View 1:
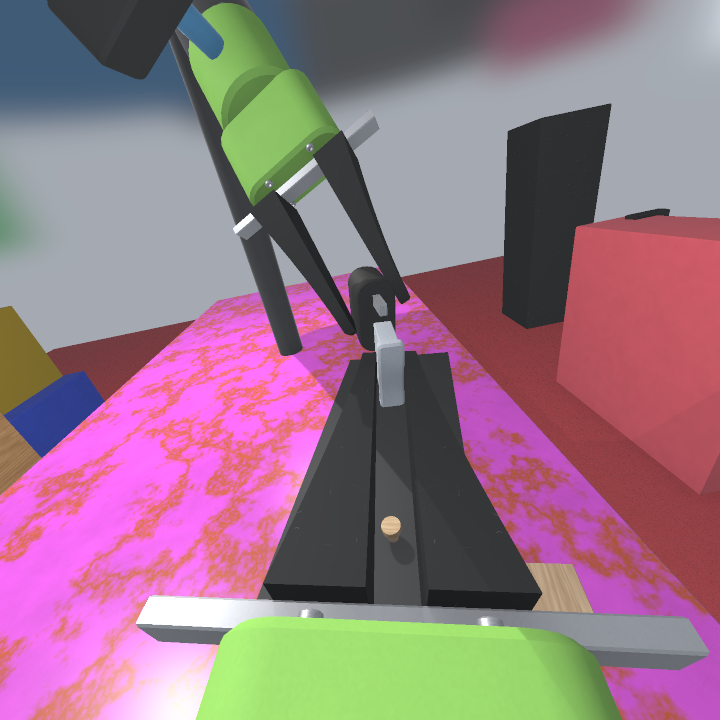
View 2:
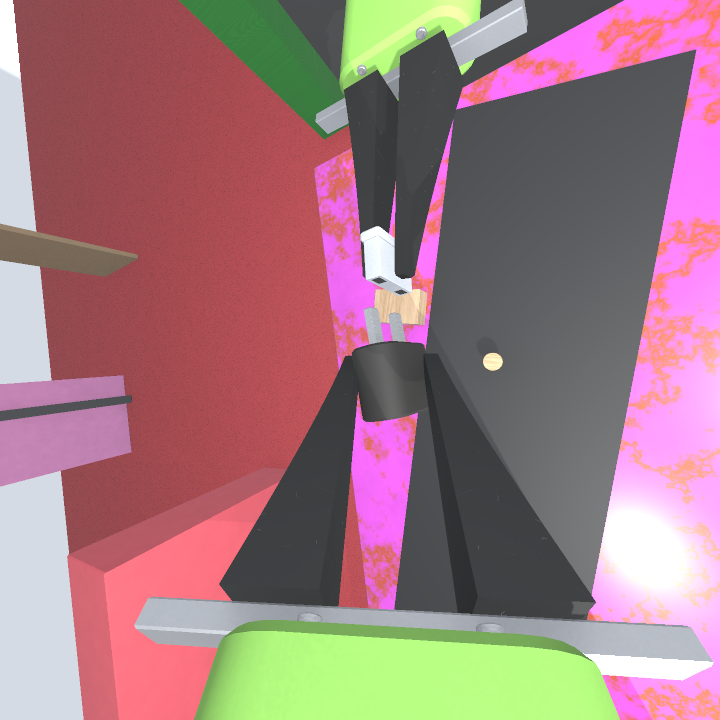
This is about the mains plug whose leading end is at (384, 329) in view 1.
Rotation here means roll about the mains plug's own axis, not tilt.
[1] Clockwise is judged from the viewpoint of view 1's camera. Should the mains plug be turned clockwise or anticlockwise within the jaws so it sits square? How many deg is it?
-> anticlockwise, 31 degrees

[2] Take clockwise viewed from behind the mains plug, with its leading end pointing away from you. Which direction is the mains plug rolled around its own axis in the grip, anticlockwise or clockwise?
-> anticlockwise

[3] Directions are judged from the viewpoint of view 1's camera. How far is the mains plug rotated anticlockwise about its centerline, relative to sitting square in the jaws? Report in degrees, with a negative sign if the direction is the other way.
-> -31
